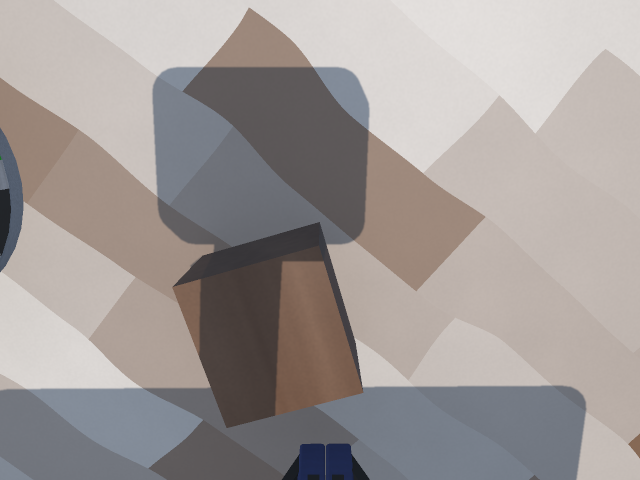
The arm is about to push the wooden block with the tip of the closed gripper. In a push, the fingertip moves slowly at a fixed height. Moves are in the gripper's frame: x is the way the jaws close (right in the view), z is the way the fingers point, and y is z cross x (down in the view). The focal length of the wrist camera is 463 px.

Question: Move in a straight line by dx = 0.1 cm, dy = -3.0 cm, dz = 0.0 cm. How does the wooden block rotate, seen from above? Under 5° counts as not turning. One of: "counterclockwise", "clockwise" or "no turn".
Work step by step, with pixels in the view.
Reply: The push goes from [325, 465] to [327, 360].
In the view, it goes mostly up.
The center of mass is at [276, 318].
The push's line passes right of the center of mass.
Pushing up, right of the center of mass, turns it counterclockwise.
Answer: counterclockwise
